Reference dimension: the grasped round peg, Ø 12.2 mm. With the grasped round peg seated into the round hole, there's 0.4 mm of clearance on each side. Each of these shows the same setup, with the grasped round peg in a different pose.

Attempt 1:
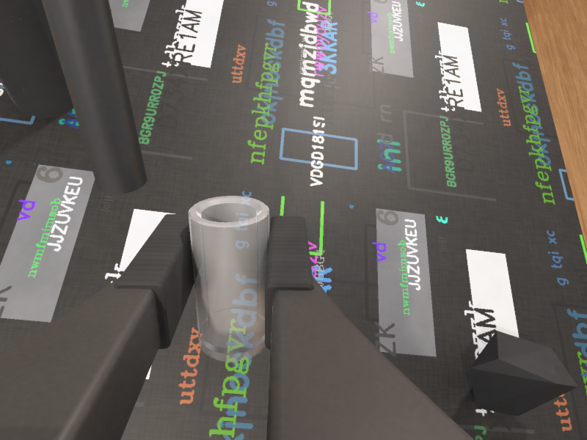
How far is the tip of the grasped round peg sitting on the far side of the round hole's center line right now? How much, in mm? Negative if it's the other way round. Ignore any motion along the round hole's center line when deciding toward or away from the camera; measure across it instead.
+22
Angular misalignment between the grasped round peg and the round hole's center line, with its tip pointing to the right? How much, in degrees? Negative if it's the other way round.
+4
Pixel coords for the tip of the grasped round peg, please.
(122, 182)
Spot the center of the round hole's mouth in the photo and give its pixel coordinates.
(229, 209)
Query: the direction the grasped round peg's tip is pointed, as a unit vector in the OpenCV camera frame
[0.00, 0.83, 0.56]

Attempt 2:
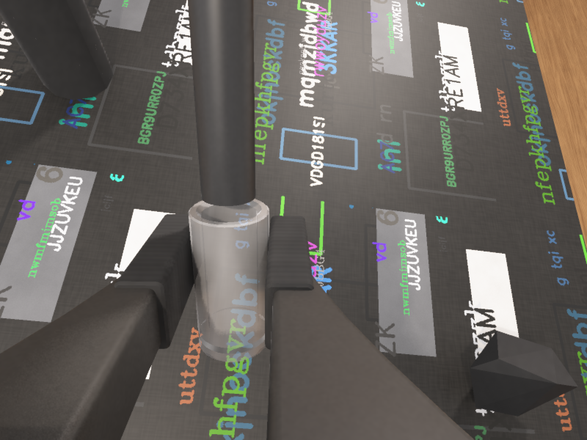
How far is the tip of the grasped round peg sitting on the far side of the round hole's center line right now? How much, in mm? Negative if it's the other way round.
0
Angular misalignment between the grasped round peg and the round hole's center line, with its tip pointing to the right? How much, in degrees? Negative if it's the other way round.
0
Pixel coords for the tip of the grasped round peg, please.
(228, 196)
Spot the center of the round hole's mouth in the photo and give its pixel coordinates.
(229, 209)
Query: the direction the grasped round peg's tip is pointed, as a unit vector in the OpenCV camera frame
[-0.02, 0.92, 0.40]

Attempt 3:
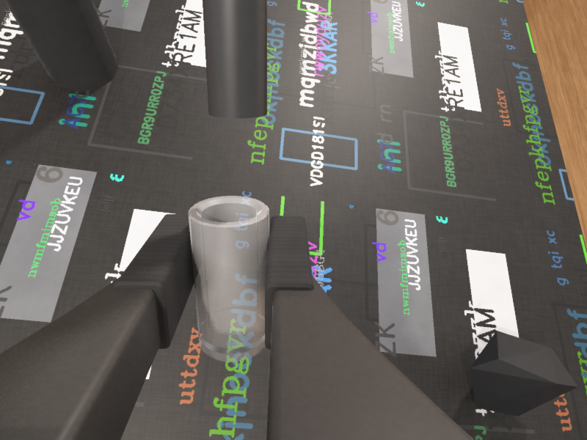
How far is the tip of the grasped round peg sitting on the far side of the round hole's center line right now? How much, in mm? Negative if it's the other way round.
+1
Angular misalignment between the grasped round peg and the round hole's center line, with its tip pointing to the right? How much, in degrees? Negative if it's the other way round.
0
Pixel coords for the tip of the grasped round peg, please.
(238, 113)
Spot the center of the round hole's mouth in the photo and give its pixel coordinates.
(229, 209)
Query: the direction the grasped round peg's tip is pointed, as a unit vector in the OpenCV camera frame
[-0.02, 0.92, 0.40]

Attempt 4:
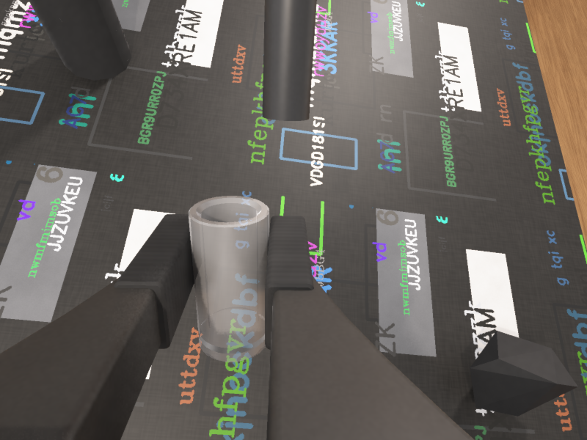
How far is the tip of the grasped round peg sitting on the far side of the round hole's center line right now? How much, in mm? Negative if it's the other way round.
+20
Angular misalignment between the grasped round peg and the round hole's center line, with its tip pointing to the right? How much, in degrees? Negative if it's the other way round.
-2
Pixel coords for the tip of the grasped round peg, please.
(285, 117)
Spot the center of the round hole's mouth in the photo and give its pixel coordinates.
(229, 209)
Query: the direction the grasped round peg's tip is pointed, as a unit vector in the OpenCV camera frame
[-0.05, 0.92, 0.38]

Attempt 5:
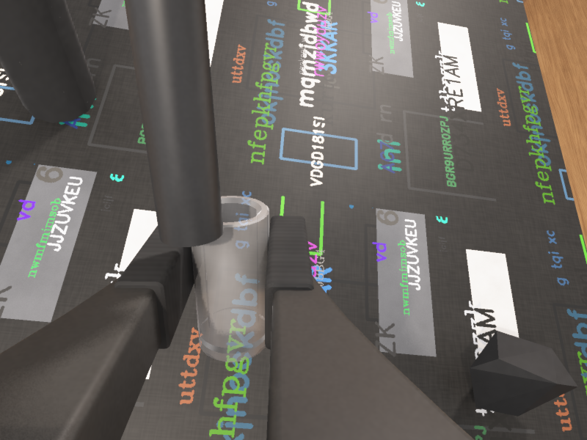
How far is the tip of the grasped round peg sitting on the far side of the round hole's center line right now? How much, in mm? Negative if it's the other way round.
-13
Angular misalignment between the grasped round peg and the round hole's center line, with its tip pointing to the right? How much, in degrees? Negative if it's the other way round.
+2
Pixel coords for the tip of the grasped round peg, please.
(192, 233)
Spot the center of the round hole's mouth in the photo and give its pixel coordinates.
(229, 209)
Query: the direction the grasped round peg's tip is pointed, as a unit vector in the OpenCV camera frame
[0.01, 0.92, 0.38]

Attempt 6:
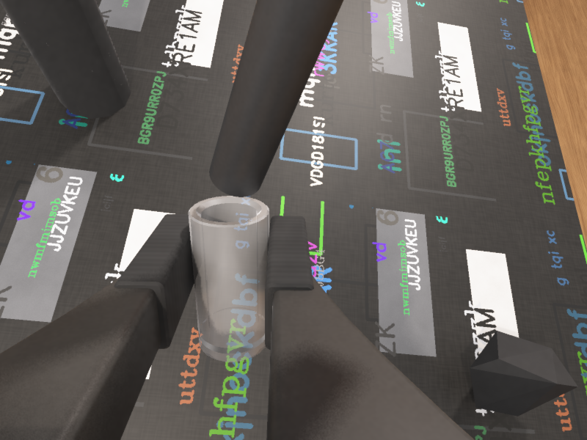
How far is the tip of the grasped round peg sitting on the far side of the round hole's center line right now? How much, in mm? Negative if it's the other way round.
+2
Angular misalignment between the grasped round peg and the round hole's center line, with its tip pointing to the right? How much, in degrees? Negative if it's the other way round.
-14
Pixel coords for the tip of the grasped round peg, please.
(235, 176)
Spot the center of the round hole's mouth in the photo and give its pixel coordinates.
(229, 209)
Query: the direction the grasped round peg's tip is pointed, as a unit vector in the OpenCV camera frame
[-0.34, 0.57, 0.75]

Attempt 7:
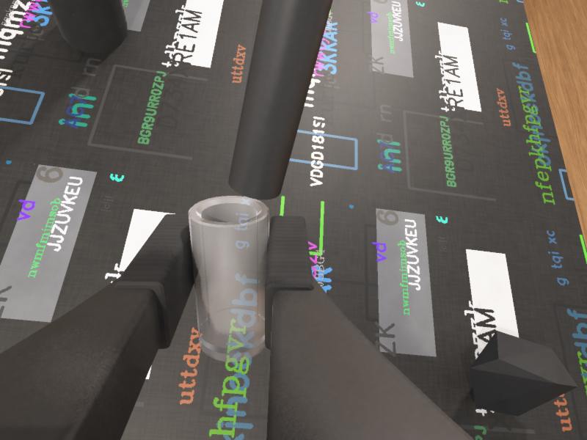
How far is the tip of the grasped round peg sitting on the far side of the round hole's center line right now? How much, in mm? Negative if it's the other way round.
+1
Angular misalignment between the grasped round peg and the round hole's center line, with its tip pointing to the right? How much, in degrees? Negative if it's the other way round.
-12
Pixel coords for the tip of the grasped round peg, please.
(254, 185)
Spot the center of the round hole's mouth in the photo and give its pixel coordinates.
(229, 209)
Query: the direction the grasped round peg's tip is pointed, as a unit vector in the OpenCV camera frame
[-0.24, 0.82, 0.51]

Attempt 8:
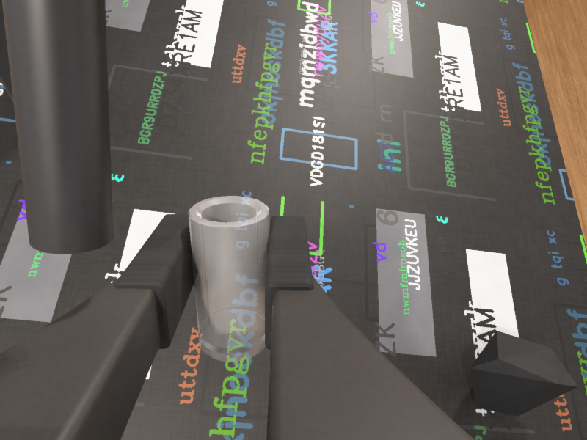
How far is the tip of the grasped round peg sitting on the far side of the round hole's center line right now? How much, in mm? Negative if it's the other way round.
-18
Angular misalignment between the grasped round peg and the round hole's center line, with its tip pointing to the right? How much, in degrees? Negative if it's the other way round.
-6
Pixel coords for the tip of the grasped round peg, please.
(73, 238)
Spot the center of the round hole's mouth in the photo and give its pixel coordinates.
(229, 209)
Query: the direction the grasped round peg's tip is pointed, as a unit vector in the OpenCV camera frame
[-0.11, 0.94, 0.33]
